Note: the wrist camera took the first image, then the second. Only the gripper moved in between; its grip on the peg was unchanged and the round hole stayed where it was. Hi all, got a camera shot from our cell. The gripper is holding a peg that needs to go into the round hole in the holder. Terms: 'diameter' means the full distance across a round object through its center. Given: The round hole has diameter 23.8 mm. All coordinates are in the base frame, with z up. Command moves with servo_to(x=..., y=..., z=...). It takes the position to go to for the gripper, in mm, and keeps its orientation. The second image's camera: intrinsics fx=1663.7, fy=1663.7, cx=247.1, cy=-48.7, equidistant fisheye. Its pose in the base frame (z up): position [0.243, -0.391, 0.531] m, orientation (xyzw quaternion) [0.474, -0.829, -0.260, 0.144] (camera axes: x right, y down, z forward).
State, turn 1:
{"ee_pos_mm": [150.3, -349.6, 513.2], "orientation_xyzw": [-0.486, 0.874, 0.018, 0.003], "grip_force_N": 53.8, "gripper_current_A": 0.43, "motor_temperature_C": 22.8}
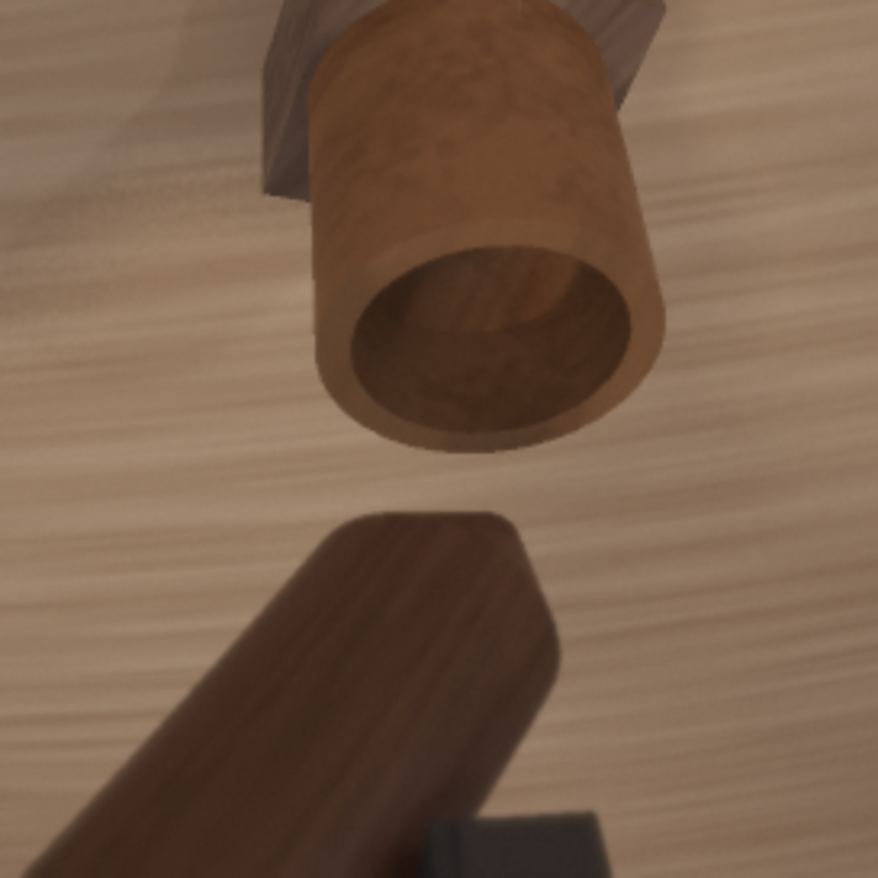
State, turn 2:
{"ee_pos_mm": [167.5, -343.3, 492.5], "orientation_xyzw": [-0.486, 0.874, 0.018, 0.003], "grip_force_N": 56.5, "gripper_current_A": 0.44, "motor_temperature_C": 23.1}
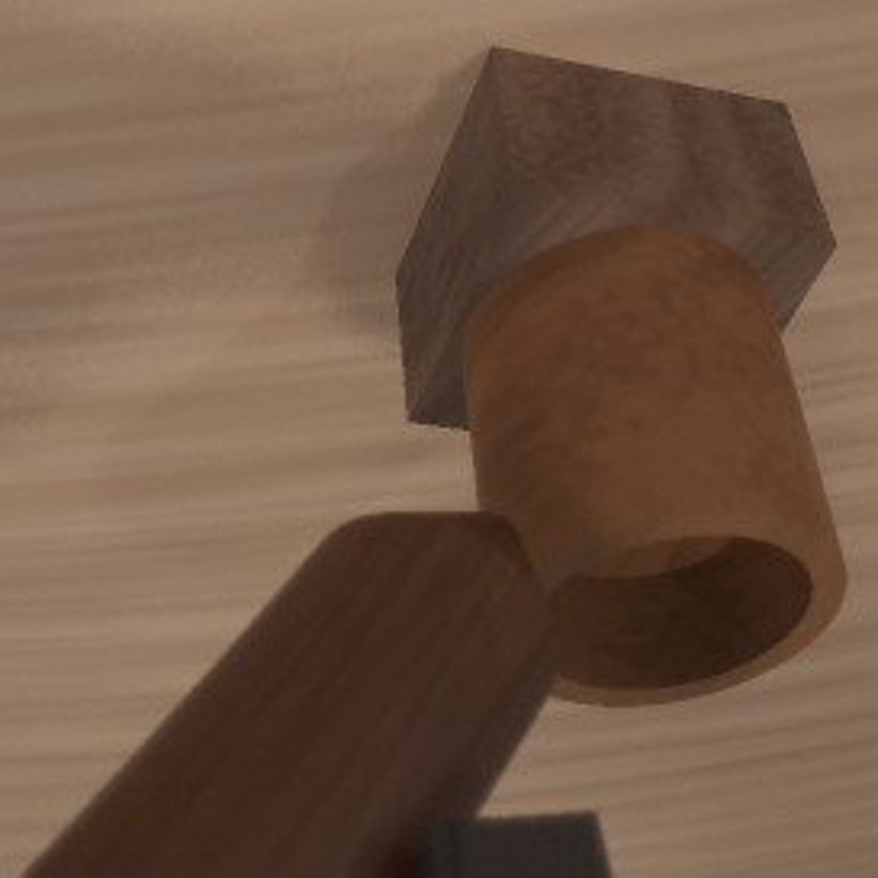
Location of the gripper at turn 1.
[150.3, -349.6, 513.2]
